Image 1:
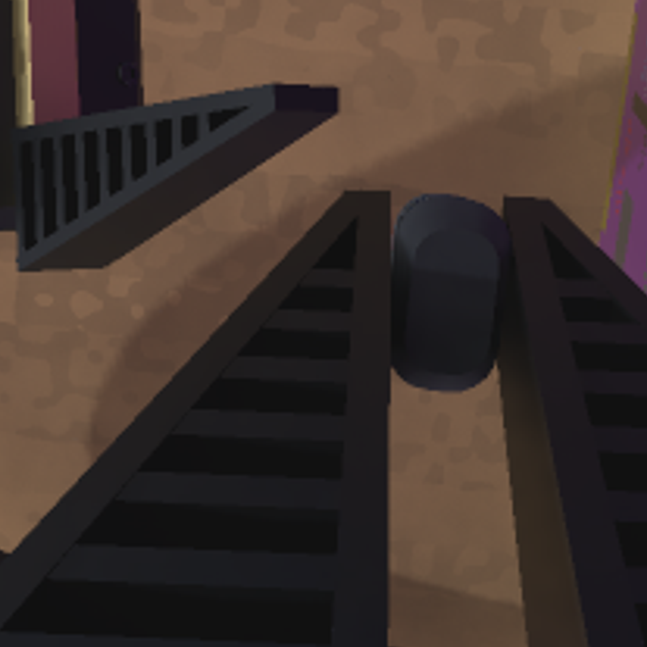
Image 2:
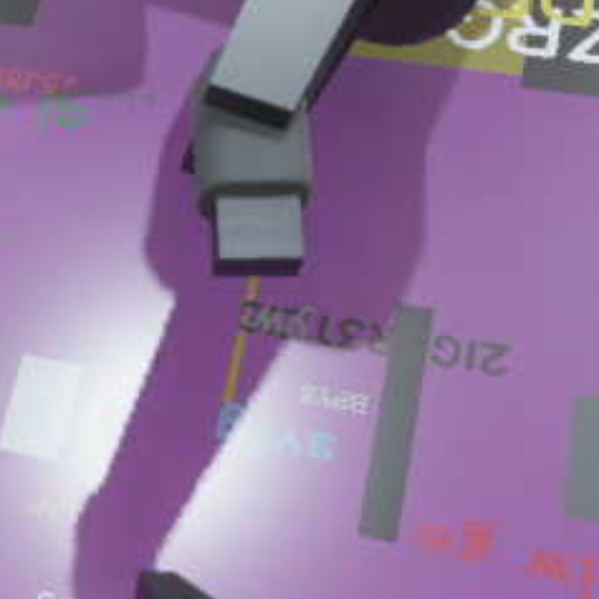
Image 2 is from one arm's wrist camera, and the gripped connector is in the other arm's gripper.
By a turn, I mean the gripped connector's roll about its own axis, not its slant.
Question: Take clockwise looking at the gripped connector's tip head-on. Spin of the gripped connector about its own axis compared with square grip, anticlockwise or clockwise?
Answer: Anticlockwise
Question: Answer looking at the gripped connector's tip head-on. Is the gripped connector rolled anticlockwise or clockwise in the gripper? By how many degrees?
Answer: Anticlockwise, 4°
